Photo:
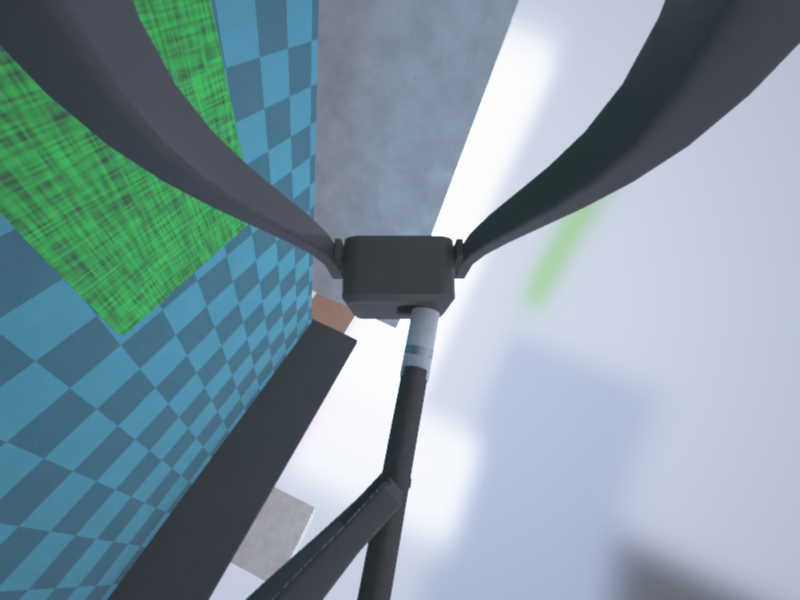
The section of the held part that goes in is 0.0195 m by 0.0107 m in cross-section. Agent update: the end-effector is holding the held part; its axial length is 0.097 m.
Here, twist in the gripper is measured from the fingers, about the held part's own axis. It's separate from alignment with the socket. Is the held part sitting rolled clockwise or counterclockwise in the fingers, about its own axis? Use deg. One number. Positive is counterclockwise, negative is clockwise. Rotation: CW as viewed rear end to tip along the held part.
0
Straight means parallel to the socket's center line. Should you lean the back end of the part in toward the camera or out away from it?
away
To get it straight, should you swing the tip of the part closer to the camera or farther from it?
closer
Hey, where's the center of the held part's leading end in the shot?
(425, 314)
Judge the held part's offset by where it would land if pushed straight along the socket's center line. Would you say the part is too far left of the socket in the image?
No
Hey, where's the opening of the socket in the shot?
(410, 310)
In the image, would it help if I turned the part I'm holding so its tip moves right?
No
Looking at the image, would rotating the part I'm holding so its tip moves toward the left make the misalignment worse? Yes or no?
No
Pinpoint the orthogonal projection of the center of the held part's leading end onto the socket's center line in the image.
(410, 314)
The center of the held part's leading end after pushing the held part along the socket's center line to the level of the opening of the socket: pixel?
(425, 310)
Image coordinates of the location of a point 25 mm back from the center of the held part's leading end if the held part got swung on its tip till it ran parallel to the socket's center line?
(426, 379)
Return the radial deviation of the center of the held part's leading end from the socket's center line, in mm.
5.8
